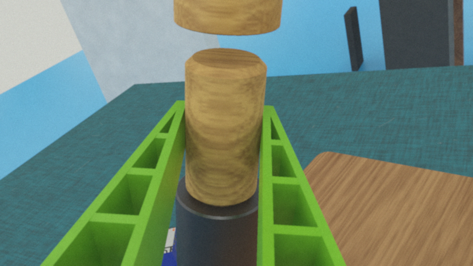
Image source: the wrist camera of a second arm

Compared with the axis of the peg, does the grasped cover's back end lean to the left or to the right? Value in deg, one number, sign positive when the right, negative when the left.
0

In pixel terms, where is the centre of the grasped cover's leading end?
[227, 22]

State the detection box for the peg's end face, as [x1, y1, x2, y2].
[192, 47, 260, 68]

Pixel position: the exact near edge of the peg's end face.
[226, 68]

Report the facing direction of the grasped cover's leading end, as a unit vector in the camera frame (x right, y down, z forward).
[-0.05, 0.89, 0.46]

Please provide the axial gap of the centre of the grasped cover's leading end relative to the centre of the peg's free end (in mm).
9.6 mm

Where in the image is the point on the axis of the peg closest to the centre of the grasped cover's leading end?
[227, 22]

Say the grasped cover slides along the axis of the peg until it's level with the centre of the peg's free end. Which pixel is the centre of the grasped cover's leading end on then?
[225, 58]

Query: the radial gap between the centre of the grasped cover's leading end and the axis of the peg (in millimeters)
0.4 mm

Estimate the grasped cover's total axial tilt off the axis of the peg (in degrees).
0°
